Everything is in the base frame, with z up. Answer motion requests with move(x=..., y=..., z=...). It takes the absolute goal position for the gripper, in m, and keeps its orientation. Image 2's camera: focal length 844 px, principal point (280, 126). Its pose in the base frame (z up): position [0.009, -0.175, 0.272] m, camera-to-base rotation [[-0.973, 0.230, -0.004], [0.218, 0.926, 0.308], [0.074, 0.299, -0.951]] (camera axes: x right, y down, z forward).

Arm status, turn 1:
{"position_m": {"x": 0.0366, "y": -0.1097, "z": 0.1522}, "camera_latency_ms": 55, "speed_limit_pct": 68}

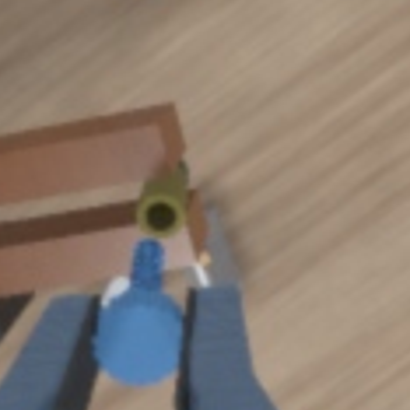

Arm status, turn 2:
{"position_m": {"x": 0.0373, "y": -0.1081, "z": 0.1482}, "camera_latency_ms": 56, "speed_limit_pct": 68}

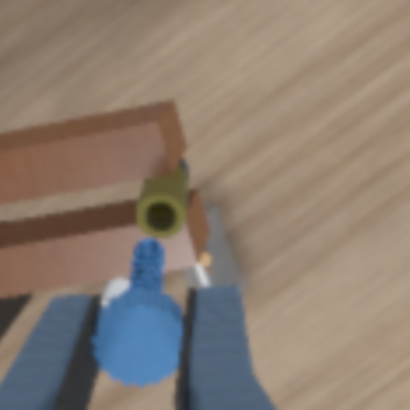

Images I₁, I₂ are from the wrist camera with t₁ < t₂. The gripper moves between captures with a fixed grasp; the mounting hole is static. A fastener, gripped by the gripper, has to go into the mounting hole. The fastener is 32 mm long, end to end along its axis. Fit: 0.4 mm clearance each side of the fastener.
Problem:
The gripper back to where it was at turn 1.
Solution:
move(x=0.0366, y=-0.1097, z=0.1522)
